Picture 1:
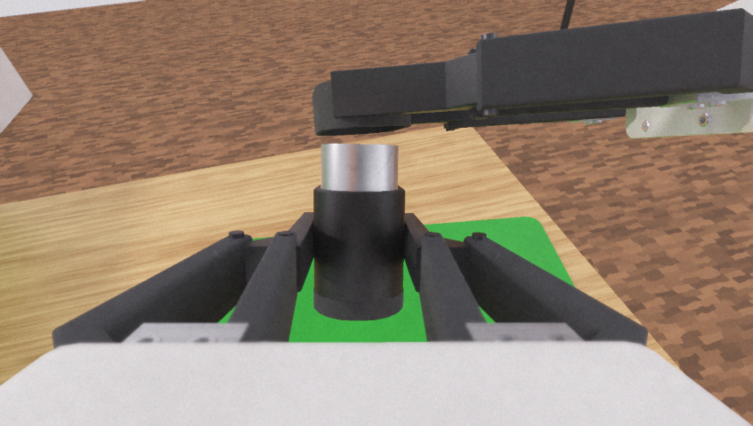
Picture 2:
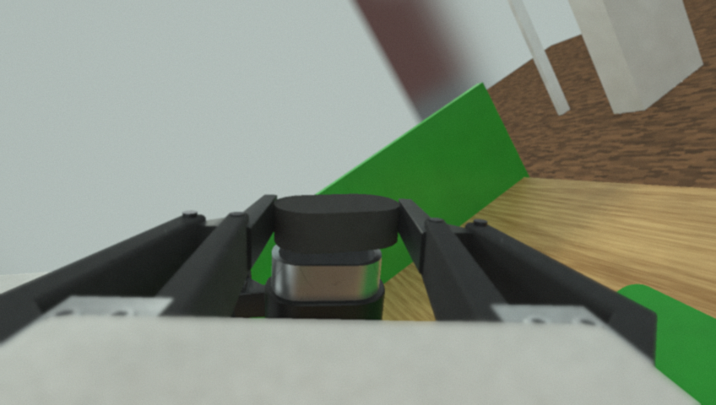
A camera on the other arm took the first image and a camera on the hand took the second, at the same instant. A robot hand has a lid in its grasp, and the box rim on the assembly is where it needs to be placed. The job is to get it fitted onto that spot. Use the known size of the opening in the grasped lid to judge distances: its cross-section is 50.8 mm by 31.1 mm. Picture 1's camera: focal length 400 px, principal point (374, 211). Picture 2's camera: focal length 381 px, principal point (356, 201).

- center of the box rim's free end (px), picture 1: (359, 146)
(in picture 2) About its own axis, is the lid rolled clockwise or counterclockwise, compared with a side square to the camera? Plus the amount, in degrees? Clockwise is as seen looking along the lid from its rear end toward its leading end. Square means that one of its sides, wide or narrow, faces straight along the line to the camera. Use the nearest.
counterclockwise, 16 degrees
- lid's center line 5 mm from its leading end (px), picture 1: (359, 118)
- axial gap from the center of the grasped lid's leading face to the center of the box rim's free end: 6.3 mm
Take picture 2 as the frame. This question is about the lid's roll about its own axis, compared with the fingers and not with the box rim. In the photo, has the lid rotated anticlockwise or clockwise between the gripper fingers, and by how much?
It has rotated 16° anticlockwise between the fingers.
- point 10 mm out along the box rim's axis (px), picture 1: (360, 121)
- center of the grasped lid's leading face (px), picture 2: (337, 238)
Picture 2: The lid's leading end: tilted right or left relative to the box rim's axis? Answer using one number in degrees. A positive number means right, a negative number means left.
+1
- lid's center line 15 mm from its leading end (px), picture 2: (338, 206)
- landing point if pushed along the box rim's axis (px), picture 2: (336, 251)
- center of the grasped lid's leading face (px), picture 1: (360, 131)
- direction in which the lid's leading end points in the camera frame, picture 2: [-0.04, 0.98, 0.22]
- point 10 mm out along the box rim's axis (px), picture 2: (328, 230)
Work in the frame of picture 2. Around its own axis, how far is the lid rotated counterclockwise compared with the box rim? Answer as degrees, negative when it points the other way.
+10
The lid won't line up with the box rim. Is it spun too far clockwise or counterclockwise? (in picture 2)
It's spun 10° too far counterclockwise.
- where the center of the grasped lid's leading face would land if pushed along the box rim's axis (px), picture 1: (359, 146)
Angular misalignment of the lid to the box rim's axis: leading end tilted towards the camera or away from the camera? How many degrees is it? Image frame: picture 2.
towards, 4 degrees
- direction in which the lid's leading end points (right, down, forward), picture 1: [0.06, 0.99, 0.15]
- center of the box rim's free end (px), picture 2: (327, 251)
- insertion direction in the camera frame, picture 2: [-0.07, 0.96, 0.28]
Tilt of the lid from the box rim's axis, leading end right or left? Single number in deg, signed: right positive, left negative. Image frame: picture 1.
+4
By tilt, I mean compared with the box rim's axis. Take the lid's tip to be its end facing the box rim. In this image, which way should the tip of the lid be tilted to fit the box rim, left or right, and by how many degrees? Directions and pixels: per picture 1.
Left, 4 degrees
